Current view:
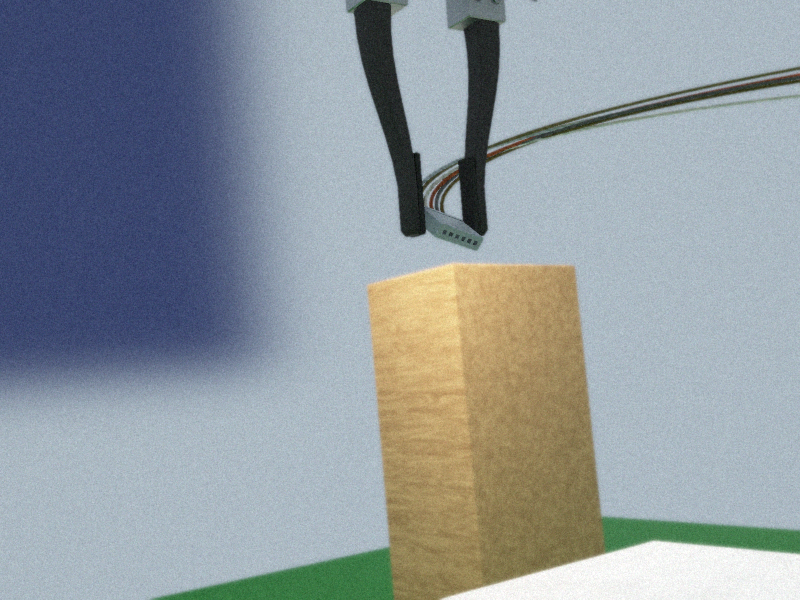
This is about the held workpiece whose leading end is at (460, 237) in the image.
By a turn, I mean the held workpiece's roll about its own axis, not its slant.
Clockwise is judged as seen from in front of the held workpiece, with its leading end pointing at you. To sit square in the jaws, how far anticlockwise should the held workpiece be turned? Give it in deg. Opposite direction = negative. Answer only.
15
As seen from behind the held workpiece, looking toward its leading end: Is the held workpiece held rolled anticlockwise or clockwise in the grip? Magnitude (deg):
15° anticlockwise
